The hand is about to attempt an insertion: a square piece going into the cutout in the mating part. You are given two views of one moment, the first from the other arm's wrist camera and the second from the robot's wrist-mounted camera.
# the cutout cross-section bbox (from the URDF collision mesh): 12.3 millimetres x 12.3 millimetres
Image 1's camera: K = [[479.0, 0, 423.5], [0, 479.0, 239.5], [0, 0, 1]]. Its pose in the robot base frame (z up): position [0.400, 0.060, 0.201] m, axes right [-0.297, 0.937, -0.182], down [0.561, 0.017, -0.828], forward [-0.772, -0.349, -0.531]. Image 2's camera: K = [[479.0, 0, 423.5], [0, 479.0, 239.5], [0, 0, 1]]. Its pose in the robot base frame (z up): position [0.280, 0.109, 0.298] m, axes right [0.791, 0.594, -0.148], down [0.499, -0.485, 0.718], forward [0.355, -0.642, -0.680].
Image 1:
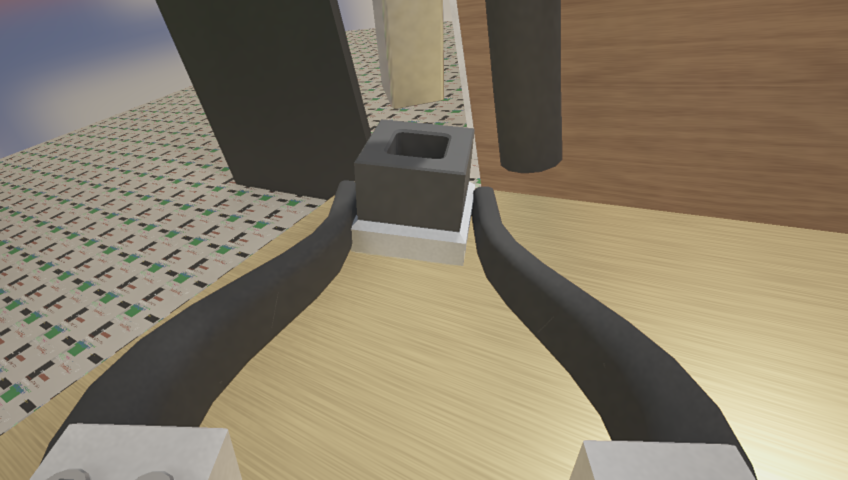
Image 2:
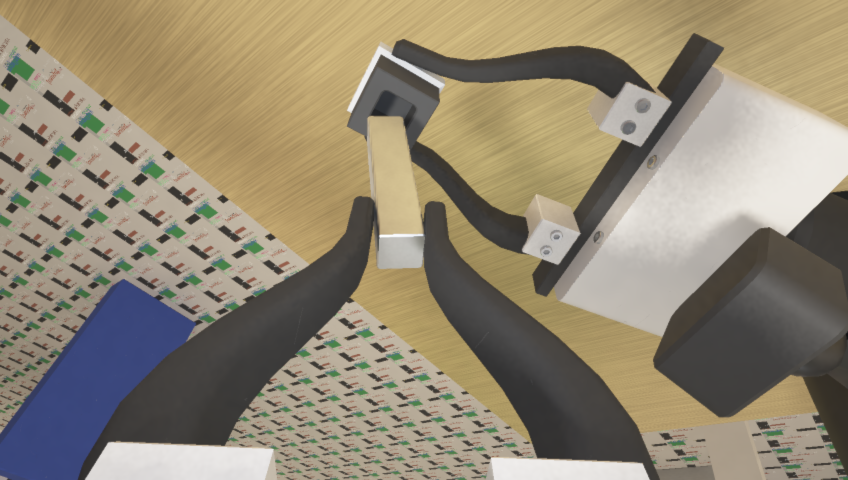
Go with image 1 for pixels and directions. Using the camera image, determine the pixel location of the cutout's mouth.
x=418, y=143
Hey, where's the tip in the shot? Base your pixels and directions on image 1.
x=412, y=92
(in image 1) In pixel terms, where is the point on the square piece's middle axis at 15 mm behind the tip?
x=407, y=18
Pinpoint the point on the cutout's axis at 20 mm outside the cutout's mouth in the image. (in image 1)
x=421, y=48
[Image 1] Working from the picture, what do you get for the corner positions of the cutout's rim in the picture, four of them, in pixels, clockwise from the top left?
x=397, y=129, x=450, y=134, x=442, y=158, x=385, y=152
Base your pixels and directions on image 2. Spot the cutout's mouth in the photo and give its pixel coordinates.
x=392, y=115
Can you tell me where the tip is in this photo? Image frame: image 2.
x=384, y=131
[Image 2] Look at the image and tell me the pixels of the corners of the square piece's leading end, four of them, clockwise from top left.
x=367, y=115, x=403, y=116, x=401, y=147, x=367, y=146
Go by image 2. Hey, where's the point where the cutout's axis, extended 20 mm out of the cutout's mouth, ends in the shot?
x=388, y=140
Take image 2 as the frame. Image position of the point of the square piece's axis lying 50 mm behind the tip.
x=399, y=241
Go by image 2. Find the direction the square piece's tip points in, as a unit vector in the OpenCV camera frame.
[-0.13, -0.68, 0.72]
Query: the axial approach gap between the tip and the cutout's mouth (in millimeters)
10.9 mm
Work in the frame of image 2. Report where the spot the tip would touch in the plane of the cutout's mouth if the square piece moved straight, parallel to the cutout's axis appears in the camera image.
x=387, y=118
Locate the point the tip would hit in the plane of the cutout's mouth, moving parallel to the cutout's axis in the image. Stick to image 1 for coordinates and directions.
x=411, y=140
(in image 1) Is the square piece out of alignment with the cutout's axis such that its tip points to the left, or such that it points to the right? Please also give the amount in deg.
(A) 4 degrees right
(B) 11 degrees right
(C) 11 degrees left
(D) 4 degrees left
A
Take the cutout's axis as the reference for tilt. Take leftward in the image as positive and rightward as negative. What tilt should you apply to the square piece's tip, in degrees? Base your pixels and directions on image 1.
4°
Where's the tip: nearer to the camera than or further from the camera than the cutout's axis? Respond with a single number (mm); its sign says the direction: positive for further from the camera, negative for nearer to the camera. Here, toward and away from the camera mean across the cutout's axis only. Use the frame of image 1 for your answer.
1.2
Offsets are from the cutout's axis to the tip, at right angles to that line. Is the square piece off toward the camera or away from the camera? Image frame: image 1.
away from the camera
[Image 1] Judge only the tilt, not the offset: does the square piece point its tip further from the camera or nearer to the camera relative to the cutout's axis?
further
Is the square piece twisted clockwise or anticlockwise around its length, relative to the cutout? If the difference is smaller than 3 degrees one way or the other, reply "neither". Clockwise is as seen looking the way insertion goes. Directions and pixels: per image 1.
anticlockwise
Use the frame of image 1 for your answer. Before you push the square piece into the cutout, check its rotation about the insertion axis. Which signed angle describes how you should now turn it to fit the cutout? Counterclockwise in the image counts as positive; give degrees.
-25°
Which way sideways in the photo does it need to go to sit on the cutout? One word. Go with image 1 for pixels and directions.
right
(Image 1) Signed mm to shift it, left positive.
-1.7 mm
